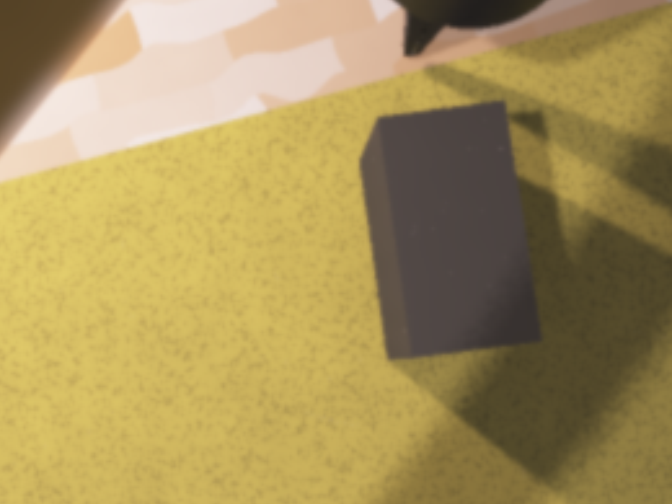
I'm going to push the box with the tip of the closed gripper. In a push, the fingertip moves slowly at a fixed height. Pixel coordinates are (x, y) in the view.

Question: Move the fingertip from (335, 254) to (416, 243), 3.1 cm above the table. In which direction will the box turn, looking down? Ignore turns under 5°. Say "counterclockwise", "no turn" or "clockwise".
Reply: no turn
